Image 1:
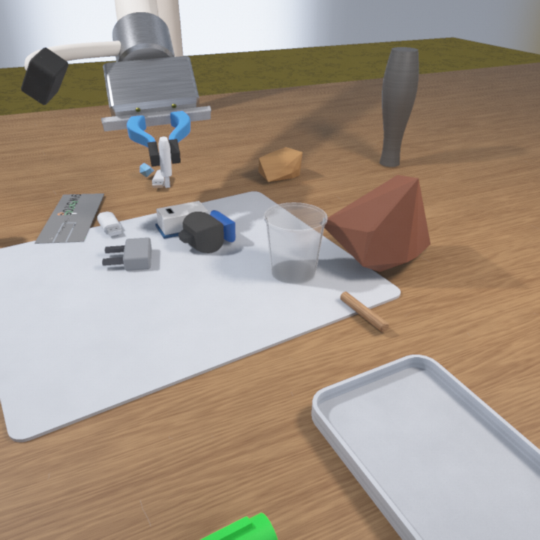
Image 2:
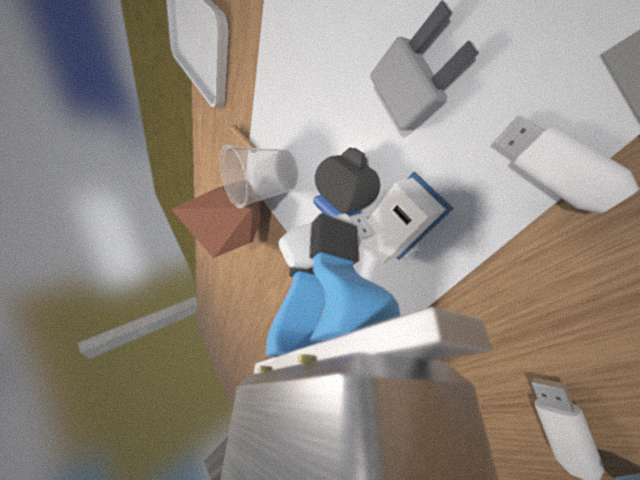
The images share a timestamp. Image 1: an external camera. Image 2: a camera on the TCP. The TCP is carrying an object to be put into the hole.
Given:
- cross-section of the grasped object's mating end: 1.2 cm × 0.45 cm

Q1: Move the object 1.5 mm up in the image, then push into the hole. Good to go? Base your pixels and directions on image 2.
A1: Not yet. That move goes the wrong way. Turn the object 11 deg counterclockwise, as seen from its rear end. Shift the object 1.5 mm down in the image. Then push it straight in.
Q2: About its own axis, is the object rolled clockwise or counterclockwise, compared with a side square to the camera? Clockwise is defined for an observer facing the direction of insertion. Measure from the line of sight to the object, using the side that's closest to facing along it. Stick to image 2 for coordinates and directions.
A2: Counterclockwise
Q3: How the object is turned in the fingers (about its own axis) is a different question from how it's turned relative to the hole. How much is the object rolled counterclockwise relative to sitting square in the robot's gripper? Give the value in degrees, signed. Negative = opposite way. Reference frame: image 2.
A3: 0
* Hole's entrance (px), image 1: (169, 211)
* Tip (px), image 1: (167, 185)
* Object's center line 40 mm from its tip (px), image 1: (164, 145)
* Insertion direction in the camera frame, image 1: [-0.01, 0.85, 0.53]
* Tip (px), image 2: (367, 225)
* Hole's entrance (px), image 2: (401, 214)
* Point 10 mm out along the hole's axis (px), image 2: (391, 219)
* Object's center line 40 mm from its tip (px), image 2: (299, 248)
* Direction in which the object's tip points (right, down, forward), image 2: [0.78, -0.26, 0.56]
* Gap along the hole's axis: 28.3 mm
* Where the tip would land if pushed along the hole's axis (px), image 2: (400, 212)
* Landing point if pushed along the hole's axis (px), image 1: (169, 211)
